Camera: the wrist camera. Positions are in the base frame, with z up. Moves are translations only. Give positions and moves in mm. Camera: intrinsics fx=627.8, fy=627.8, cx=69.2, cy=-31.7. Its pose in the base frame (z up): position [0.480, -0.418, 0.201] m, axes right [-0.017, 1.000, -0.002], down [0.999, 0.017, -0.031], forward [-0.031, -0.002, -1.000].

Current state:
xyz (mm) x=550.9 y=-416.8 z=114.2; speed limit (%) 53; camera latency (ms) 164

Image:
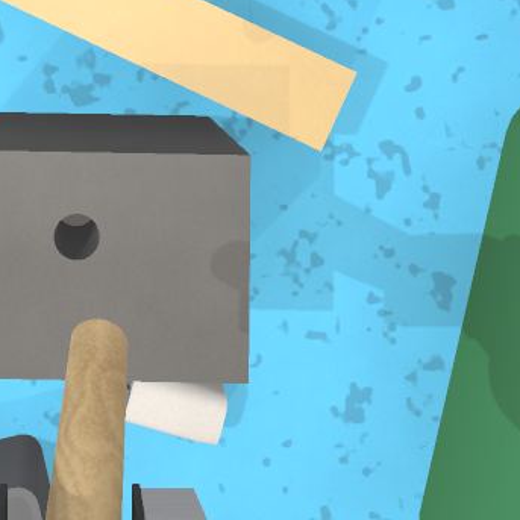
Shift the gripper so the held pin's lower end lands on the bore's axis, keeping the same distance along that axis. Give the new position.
x=548.7 y=-420.4 z=114.2
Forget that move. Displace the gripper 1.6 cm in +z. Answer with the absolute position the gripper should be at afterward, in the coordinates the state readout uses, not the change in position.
x=550.9 y=-416.8 z=130.2
